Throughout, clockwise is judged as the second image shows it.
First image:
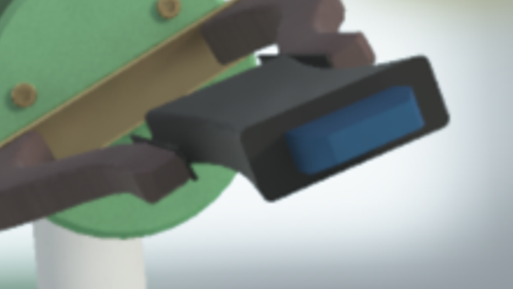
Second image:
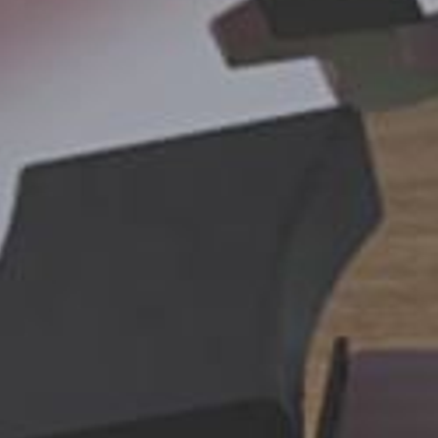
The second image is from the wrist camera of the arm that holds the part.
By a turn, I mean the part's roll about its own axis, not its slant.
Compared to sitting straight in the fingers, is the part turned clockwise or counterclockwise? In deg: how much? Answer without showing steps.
counterclockwise, 10°
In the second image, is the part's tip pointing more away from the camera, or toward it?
away
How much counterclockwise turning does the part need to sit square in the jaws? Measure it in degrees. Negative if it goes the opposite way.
-10
